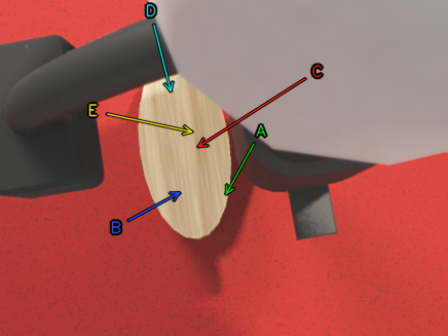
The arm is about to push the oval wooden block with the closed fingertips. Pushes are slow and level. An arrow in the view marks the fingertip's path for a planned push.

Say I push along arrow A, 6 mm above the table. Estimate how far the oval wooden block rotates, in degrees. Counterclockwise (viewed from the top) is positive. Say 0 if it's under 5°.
-19
